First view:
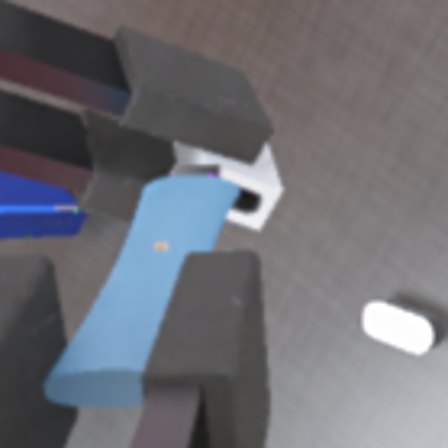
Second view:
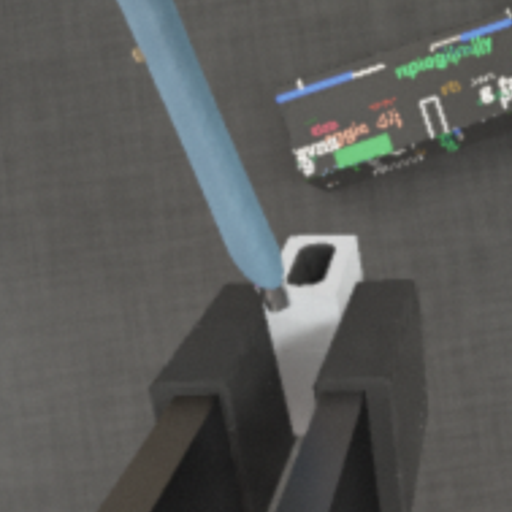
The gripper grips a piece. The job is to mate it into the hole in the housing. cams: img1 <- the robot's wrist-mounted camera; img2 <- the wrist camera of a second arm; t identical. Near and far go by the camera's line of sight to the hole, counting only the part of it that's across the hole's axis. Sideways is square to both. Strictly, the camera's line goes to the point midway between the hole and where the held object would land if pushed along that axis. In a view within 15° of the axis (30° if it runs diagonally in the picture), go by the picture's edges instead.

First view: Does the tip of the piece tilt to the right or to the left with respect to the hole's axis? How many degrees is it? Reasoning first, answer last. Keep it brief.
Tip at x=199, y=172
50 mm back along its center line: x=142, y=314
If it were straight, that would be at x=235, y=359
The difference has a component of 79.5 px to the left
At about 7.8 px/mm, that's 79.5 / 7.8 = 10.2 mm
Its rear end leans asin(10.2 / 50) = 12° that way, so its tip points to the right
Answer: Right, 12°
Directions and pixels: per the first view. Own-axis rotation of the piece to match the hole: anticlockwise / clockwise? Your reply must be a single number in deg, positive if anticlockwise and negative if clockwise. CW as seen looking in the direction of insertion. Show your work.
Across its tip, its midline runs from x=174, y=173 to x=223, y=172
Matched to the hole, that would run from x=176, y=161 to x=220, y=183
So it's rolled about 31° anticlockwise
Answer: -31
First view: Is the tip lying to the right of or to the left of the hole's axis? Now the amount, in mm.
Left, 5.0 mm
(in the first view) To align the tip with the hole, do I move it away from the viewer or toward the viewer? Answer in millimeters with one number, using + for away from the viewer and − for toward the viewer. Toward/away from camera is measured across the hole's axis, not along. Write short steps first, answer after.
The first view: tip at x=199, y=172, hole at x=233, y=197
The second view: tip at x=270, y=288, hole at x=311, y=263
Let g be the gap along the axis, d the offset away from the first view's camera, and s the offset to the right in the first view
s ≈ -5.0 mm
In the first view it looks -5.5 mm out along the axis: 0.54 g + 0.84 d + 0.02 s = -5.5
In the second view it looks -2.2 mm out along the axis: 0.86 g + 0.17 d + 0.48 s = -2.2
Solving: g = 1.7 mm, d = -7.5 mm
Answer: 7.5
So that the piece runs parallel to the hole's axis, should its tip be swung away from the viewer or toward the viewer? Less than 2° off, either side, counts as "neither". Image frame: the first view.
Toward
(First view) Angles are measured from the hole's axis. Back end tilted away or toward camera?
toward
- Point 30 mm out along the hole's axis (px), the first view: x=257, y=296
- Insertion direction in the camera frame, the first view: [-0.26, -0.56, 0.79]
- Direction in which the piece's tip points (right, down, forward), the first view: [-0.04, -0.42, 0.90]
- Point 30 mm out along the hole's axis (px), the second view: x=270, y=43
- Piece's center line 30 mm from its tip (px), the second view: x=184, y=90
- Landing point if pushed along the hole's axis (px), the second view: x=273, y=299
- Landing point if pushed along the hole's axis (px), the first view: x=198, y=167
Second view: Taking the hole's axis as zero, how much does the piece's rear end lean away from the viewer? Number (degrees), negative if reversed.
-15
